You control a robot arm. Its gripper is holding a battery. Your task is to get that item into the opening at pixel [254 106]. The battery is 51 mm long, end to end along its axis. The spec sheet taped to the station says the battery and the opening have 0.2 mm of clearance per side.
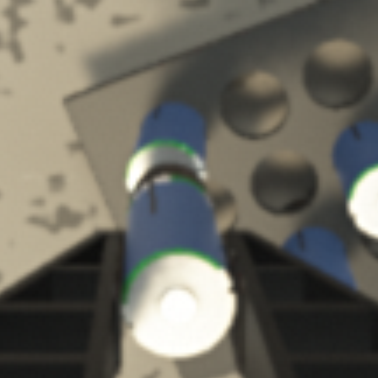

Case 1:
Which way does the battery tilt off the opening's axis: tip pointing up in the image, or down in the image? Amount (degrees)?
down, 4 degrees
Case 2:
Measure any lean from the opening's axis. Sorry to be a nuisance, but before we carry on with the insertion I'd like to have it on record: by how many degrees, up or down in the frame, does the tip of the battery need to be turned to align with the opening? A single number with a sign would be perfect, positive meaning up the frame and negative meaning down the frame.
+4°
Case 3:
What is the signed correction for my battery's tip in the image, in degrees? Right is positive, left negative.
4°
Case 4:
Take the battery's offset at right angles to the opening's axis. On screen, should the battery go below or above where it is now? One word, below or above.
above
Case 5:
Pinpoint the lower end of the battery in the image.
(169, 201)
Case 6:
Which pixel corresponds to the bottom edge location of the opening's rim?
(253, 139)
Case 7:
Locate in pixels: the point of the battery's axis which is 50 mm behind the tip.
(178, 304)
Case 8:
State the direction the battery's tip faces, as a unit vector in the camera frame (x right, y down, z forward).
[0.00, -0.19, 0.98]
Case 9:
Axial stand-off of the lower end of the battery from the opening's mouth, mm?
Unclear from nearly end-on: roughly 27 to 49 mm. A side view would help.
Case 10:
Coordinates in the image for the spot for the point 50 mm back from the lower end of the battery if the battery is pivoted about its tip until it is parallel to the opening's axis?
(150, 330)
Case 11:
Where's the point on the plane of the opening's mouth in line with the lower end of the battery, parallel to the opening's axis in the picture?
(178, 141)
